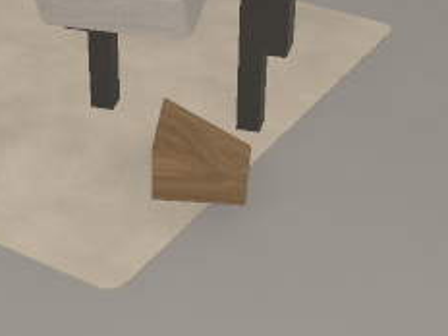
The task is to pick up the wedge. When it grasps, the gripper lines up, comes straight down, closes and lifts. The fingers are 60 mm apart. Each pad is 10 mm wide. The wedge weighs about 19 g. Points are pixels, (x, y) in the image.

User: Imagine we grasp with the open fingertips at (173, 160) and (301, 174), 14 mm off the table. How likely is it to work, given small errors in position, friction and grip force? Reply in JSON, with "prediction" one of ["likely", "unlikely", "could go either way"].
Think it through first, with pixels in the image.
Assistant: Way in: a finger hits the wedge at (153, 141).
Answer: {"prediction": "unlikely"}
